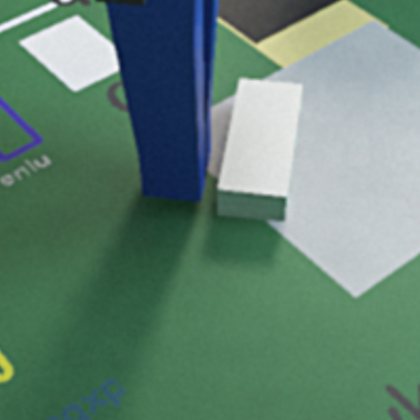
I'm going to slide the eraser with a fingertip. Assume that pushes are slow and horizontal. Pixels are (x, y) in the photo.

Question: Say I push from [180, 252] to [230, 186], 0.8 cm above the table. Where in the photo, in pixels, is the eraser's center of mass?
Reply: [261, 147]

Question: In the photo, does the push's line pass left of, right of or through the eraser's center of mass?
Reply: Through it

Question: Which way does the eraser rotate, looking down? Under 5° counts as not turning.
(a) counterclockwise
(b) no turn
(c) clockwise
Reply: b
